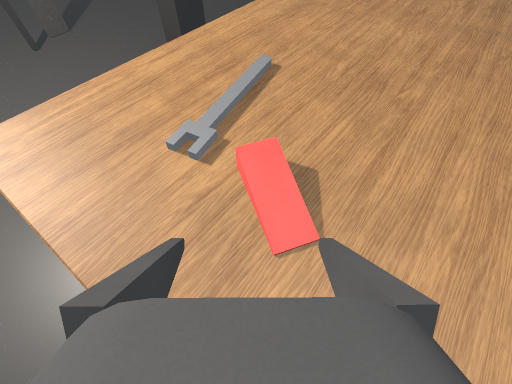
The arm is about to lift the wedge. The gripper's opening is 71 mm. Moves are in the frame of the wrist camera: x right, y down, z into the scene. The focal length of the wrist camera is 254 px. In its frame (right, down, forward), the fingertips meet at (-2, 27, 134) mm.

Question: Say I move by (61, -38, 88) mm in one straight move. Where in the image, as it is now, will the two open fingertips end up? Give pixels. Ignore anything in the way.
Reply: (282, 179) and (363, 179)

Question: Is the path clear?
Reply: Yes.

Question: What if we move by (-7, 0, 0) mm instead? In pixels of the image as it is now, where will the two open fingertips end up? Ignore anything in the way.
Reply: (170, 242) and (305, 242)

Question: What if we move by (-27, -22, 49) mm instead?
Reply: (166, 199) and (264, 199)
